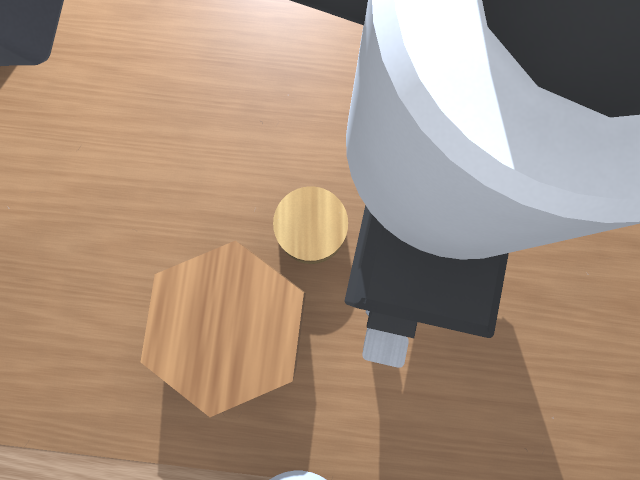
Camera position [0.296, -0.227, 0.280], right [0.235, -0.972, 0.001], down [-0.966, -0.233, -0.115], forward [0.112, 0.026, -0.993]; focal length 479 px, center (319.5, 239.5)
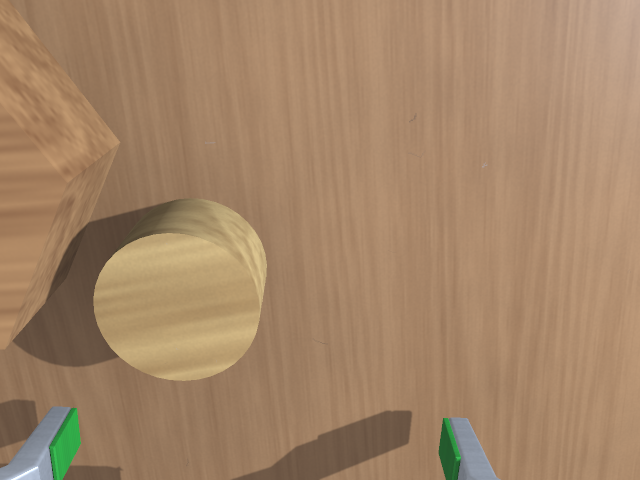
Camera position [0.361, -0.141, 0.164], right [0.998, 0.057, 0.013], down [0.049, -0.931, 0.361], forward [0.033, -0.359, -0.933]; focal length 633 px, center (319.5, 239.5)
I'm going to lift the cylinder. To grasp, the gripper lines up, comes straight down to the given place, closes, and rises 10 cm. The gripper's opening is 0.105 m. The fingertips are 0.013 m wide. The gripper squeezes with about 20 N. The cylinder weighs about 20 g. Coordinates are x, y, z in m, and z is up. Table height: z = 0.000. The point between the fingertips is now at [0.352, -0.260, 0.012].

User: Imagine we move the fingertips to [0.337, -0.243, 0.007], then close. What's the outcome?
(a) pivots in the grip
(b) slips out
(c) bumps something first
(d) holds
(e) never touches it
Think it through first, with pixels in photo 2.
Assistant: Open fingertips: [26, 363] and [391, 373]
Their height above the table: 0.007 m
Way in: clear.
Between the pads: nothing. They close 0.002 m to the side of it.
Answer: e
